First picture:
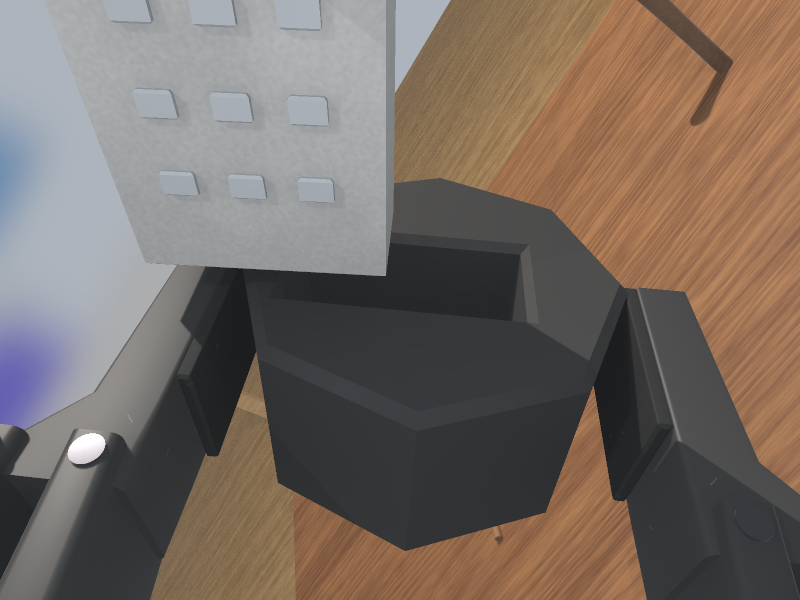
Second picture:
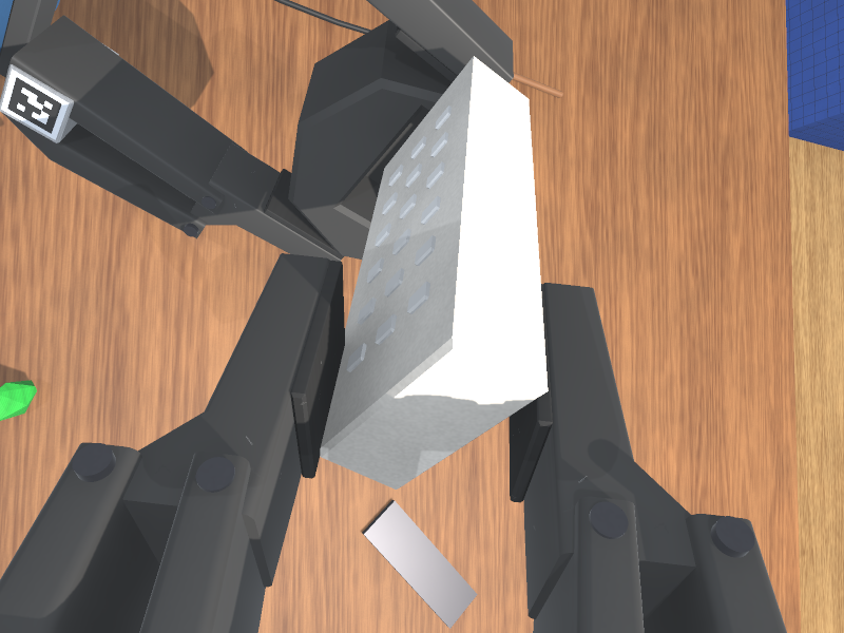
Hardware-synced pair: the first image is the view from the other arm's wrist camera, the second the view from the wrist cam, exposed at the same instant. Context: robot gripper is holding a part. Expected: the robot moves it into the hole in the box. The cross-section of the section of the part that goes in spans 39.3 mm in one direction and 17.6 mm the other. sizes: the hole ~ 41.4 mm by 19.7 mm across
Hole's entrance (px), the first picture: [408, 269]
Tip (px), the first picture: [277, 239]
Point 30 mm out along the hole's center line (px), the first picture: [418, 104]
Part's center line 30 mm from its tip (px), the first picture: [248, 69]
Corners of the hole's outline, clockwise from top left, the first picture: [306, 229], [521, 248], [529, 316], [280, 293]
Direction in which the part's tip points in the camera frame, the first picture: [-0.02, 0.70, 0.71]
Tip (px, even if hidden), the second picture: [452, 133]
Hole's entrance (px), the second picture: [406, 180]
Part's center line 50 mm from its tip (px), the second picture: [439, 255]
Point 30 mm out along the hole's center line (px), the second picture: [401, 251]
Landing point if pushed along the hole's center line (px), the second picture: [452, 123]
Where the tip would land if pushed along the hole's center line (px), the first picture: [279, 262]
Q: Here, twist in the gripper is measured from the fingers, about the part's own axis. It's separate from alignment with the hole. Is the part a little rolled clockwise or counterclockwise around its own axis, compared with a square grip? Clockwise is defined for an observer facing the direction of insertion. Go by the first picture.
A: Clockwise
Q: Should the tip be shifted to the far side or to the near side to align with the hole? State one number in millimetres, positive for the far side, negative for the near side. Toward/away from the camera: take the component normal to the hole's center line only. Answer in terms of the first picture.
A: -2.9
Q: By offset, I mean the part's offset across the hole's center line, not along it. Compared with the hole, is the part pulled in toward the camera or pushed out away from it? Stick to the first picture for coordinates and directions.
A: Pushed out
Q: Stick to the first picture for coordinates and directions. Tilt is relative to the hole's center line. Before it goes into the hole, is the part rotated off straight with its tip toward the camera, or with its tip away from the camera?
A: It's rotated with its tip away from the camera.
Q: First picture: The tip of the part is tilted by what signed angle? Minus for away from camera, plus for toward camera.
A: -5°
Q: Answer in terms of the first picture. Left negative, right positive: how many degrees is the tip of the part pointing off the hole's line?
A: 2°
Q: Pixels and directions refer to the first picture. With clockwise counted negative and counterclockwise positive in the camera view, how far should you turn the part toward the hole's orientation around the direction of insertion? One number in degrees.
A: -2°
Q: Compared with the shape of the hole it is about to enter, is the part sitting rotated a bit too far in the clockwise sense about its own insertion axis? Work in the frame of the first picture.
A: No
